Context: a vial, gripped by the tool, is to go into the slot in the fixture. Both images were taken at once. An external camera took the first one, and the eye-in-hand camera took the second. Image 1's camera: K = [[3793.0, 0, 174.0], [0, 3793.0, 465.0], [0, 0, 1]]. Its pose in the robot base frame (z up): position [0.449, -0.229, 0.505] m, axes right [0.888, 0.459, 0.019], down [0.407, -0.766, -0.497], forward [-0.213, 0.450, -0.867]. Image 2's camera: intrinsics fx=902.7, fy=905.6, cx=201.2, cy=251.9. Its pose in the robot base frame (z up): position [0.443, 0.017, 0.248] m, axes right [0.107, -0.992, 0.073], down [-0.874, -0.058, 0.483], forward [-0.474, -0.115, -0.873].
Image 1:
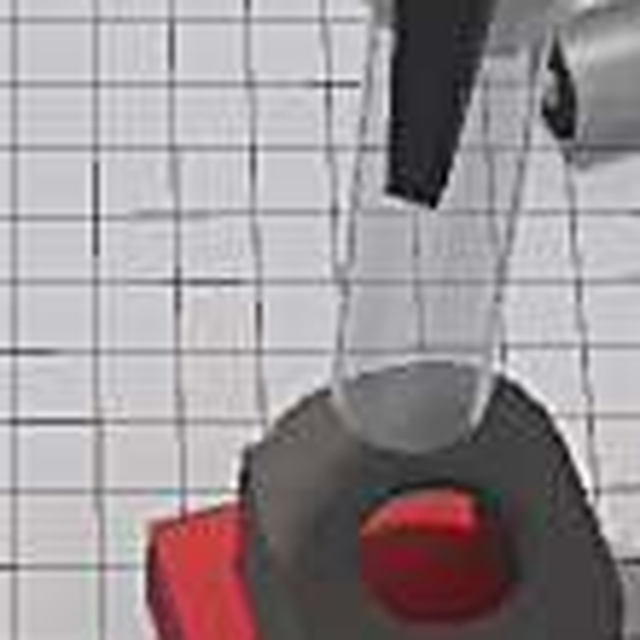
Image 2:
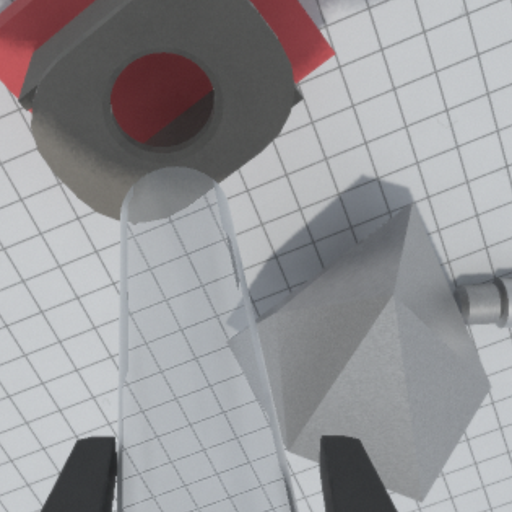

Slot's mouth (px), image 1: (440, 545)
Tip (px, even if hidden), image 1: (408, 387)
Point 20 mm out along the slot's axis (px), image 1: (453, 470)
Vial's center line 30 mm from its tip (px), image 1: (427, 255)
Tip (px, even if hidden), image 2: (175, 214)
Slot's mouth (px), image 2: (163, 106)
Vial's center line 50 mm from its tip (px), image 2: (193, 384)
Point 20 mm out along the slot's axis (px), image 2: (167, 142)
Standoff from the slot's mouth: 37 mm
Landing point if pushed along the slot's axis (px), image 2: (167, 138)
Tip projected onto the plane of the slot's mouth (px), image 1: (388, 532)
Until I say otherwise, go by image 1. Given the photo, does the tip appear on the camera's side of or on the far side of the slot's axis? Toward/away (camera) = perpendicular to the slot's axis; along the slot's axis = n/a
Far side
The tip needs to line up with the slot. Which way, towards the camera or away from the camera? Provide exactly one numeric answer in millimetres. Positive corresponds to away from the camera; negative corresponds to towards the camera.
-1
